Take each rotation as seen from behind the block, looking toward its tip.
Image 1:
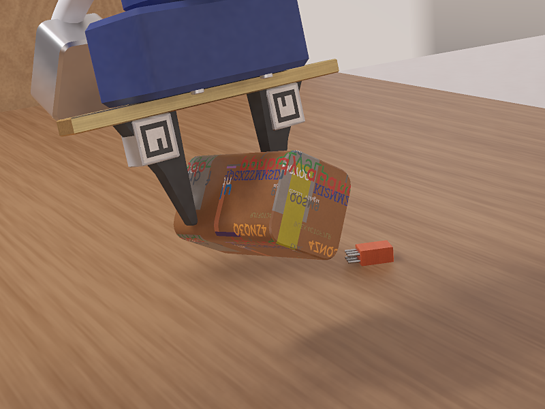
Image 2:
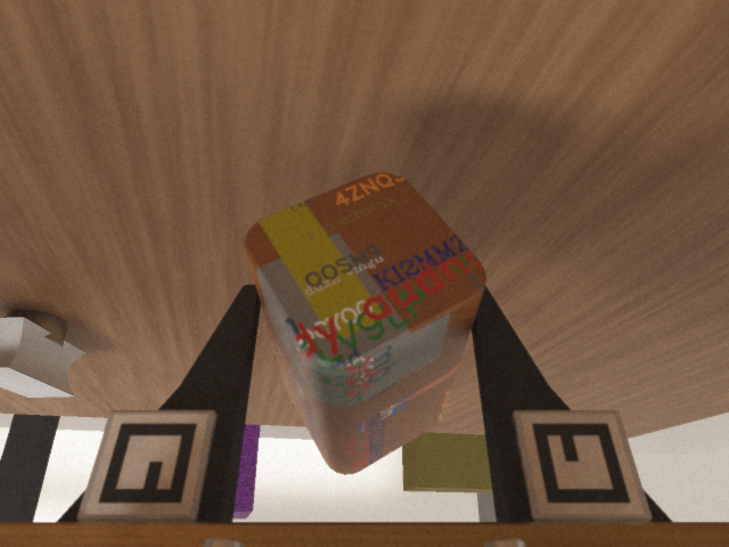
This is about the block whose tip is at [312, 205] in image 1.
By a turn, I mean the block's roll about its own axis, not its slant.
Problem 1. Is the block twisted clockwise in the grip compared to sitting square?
no
